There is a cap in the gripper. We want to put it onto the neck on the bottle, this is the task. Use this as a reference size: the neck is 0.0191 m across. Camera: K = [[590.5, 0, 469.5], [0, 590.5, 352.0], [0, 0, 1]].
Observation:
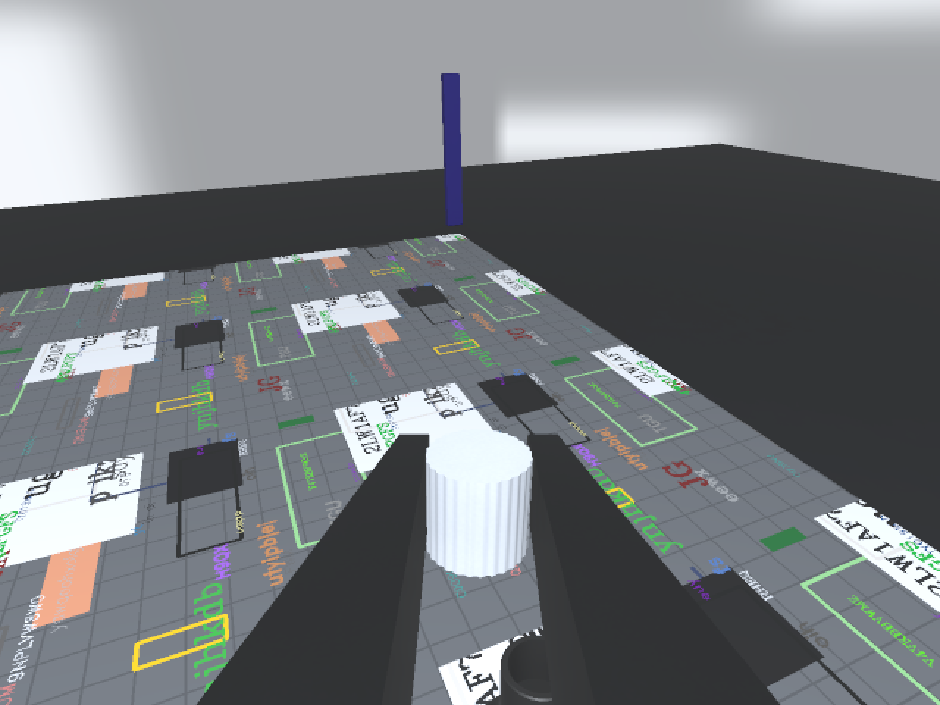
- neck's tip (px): (539, 665)
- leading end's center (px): (476, 541)
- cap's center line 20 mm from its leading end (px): (478, 469)
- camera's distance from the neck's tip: 16.4 cm
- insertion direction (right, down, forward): [0.00, 0.94, 0.35]
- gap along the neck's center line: 29.4 mm
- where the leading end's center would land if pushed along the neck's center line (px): (476, 635)
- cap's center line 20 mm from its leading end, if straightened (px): (477, 470)
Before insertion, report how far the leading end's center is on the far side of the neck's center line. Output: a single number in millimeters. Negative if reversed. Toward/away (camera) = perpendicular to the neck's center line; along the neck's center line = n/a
+7.7
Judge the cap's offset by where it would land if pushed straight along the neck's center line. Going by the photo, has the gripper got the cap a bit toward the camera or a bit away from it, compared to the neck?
A bit away from the camera, 7.7 mm.
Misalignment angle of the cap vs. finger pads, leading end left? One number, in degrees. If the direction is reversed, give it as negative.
+1
